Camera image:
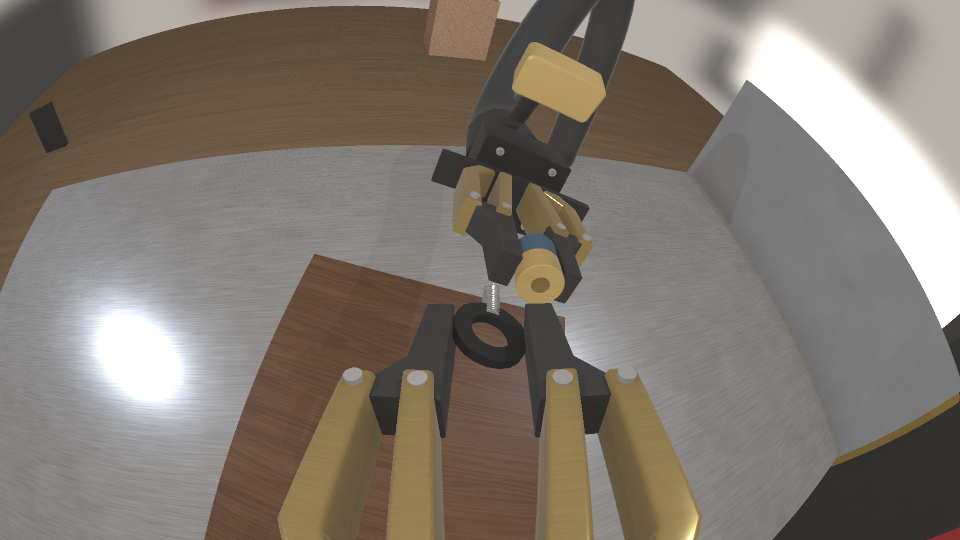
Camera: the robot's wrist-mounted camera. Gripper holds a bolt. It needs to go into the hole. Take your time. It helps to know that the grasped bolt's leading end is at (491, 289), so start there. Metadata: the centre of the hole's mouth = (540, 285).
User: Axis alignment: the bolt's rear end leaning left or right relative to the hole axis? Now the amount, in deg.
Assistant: left, 1.3 degrees
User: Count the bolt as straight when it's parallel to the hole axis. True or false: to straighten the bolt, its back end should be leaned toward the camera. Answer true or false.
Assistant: false
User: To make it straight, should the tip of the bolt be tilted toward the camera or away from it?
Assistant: The tip should be tilted 1.8° toward the camera.
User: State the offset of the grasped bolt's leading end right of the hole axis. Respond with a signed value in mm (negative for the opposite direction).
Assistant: -17.8
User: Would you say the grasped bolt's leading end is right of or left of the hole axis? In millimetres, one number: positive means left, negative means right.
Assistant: 17.8
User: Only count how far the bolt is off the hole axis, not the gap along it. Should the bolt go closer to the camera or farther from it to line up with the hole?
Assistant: Farther
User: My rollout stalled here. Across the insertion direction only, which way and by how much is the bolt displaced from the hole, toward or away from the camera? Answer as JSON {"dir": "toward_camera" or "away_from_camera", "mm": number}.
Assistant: {"dir": "toward_camera", "mm": 5.2}
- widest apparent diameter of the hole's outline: 19 px
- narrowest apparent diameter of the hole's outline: 15 px
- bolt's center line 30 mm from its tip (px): (489, 351)
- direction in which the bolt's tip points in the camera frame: [0.04, -0.54, 0.84]
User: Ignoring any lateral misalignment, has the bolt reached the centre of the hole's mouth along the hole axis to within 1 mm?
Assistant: no
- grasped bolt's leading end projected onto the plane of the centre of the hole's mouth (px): (491, 279)
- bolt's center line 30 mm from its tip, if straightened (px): (492, 353)
